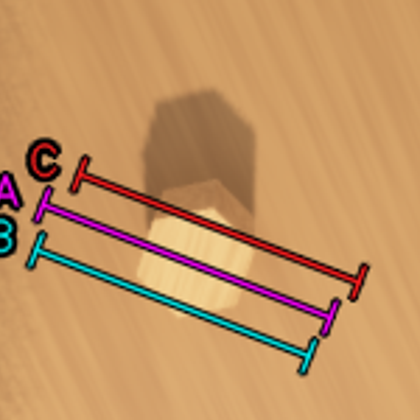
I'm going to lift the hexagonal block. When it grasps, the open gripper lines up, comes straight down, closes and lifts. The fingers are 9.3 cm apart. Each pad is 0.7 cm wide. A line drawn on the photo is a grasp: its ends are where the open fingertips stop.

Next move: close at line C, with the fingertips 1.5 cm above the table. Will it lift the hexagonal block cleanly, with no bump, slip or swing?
Yes.
